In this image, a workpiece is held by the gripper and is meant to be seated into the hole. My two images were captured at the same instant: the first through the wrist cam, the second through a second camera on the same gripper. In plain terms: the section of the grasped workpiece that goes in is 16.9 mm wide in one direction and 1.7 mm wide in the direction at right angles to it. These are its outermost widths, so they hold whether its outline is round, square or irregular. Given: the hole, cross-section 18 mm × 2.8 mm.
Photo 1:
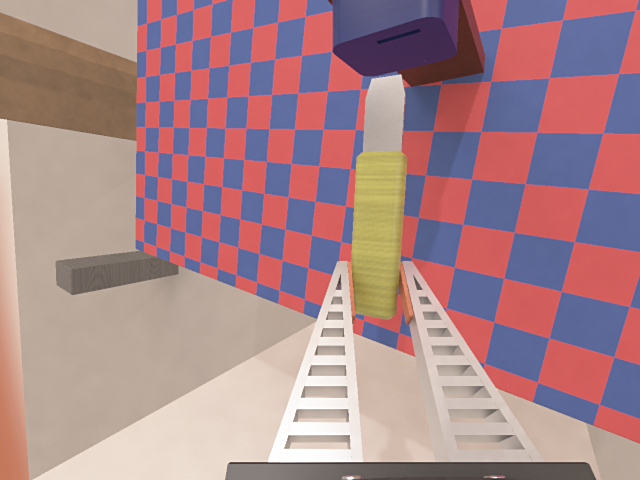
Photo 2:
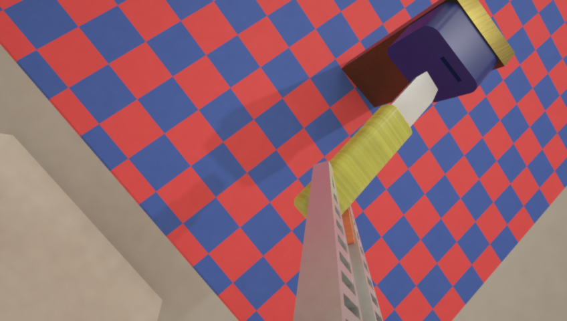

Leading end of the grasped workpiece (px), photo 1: x=386, y=77
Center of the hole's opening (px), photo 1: x=398, y=36
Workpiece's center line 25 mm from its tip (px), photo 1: x=382, y=137
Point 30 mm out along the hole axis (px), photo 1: x=396, y=112
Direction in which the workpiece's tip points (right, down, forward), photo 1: [0.04, -0.99, -0.10]
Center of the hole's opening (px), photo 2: x=451, y=69
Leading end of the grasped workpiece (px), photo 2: x=431, y=80
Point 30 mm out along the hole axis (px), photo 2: x=420, y=105
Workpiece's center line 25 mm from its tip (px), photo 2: x=405, y=110
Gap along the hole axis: 15 mm
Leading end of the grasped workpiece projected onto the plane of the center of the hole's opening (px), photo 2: x=446, y=63
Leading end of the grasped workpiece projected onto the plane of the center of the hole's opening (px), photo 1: x=387, y=39
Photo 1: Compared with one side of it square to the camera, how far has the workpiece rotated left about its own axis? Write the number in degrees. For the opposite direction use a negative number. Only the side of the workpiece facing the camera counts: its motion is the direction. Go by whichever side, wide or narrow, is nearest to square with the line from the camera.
16
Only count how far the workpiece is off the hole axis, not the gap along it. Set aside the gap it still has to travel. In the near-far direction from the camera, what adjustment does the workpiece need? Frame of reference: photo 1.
Move it nearer the camera.
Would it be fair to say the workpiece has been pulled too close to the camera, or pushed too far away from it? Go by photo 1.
pushed
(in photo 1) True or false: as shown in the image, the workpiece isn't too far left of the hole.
False
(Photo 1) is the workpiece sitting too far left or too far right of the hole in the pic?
too far left
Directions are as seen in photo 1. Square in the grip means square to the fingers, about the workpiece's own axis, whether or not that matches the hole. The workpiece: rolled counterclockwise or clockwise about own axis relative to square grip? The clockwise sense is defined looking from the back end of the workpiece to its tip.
Counterclockwise
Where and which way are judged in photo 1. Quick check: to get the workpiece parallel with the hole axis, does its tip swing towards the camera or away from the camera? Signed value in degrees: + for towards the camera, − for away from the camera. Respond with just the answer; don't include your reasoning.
1
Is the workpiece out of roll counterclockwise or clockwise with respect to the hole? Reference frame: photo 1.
Clockwise
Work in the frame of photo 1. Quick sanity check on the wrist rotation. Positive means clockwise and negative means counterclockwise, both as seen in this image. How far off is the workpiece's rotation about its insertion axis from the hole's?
6°
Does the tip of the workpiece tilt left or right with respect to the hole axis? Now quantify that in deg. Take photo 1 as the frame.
2° right
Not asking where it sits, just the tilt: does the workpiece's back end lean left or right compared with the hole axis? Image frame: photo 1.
Left
